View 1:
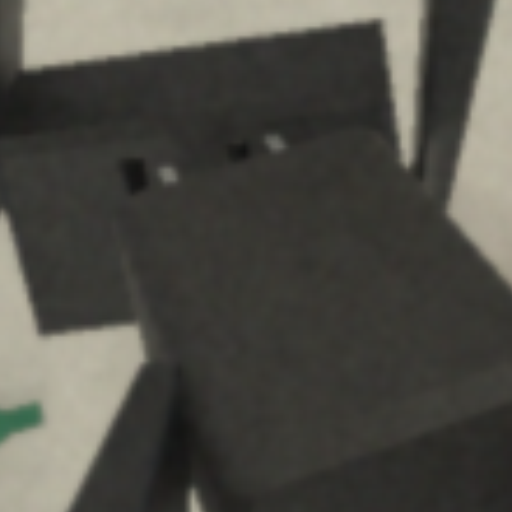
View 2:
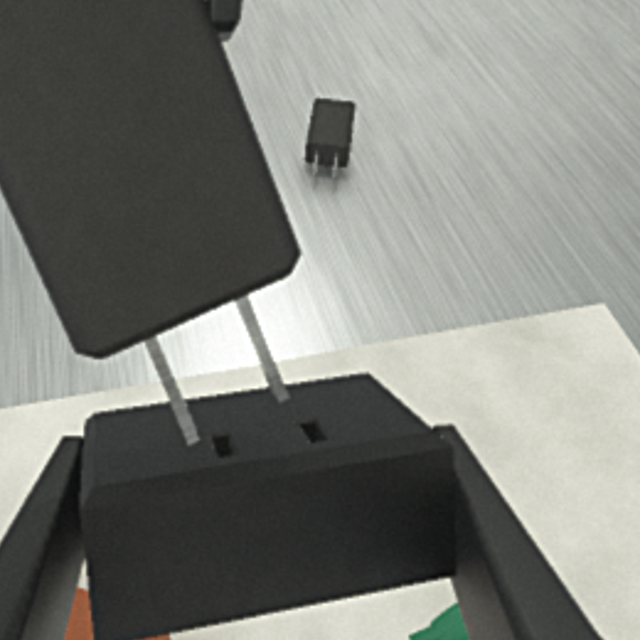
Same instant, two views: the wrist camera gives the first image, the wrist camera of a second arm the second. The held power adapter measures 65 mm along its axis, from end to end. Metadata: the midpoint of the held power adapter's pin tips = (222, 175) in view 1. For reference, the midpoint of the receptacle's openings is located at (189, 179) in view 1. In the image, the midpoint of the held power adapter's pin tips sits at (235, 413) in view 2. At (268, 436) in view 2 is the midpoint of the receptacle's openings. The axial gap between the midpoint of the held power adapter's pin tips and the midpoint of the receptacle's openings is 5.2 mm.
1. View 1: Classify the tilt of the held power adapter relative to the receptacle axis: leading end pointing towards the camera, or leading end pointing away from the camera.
Away
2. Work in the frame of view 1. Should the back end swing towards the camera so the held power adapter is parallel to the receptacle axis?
No
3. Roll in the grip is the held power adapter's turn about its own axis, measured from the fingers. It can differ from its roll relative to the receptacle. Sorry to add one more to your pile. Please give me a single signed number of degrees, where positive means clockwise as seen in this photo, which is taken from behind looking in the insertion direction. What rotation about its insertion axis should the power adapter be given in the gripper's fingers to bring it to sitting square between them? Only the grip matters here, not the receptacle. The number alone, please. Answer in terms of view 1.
9
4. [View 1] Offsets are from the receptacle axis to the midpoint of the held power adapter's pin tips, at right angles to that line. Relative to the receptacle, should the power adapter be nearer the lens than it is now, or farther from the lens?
Farther
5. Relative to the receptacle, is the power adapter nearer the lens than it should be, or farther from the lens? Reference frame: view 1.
Nearer
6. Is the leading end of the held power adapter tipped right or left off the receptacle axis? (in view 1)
Left
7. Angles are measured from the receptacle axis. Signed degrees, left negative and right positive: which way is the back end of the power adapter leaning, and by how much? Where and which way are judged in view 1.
+16°
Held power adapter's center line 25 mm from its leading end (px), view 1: (282, 278)
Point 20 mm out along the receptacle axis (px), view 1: (177, 278)
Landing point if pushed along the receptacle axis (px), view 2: (239, 451)
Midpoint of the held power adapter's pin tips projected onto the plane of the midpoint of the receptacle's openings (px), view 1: (224, 152)
